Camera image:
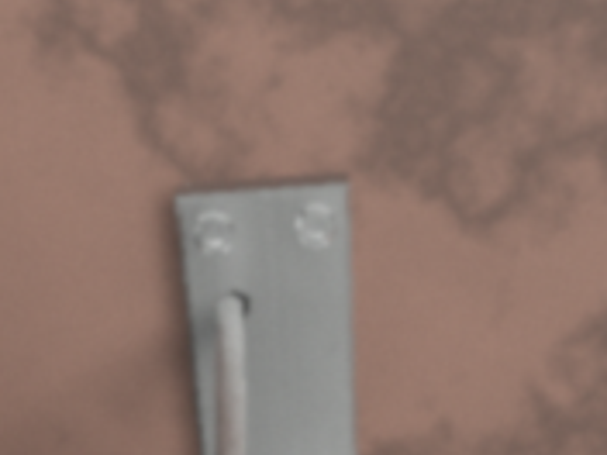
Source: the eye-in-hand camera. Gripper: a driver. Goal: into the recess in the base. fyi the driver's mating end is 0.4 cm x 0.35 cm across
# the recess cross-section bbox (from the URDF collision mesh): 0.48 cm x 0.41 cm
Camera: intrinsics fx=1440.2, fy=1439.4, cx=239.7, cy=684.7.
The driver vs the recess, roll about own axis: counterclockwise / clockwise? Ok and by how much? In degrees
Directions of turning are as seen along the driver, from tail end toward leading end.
Hard to tell from this view: somewhere between 33° clockwise and 0°. A closer look or another angle would help.

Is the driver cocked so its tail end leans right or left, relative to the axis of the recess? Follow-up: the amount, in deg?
0°

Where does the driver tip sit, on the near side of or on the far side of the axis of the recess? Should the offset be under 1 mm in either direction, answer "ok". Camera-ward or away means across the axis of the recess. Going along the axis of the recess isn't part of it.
ok

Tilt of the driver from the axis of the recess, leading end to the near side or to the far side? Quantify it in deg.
near side, 1°

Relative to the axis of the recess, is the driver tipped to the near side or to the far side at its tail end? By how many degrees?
far side, 1°

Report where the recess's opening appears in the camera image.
(235, 305)

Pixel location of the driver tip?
(229, 306)

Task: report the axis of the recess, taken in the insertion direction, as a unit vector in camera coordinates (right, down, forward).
[-0.01, -0.60, 0.80]

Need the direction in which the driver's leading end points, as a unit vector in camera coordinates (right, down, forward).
[-0.01, -0.61, 0.79]

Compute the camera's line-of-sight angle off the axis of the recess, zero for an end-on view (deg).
22°

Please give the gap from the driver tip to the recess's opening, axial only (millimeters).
0.2 mm

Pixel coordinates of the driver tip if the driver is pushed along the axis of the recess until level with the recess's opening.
(229, 305)

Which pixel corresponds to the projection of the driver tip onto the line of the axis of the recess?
(235, 306)
